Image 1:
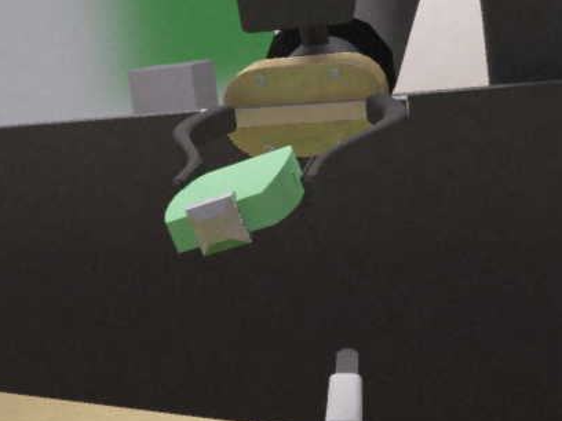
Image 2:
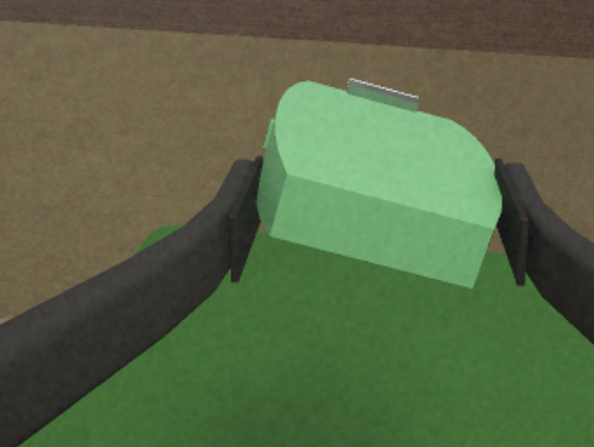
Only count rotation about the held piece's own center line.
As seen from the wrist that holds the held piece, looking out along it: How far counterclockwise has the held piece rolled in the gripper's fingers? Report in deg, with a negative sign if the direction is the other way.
-15.9
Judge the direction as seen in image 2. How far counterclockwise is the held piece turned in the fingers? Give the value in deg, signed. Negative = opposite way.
-15.9
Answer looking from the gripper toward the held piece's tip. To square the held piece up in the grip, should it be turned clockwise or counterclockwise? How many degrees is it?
counterclockwise, 15.9 degrees
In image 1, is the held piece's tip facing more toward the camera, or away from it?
toward
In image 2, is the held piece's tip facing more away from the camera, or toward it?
away
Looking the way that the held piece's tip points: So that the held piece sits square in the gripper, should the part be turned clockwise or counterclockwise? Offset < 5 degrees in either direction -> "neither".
counterclockwise
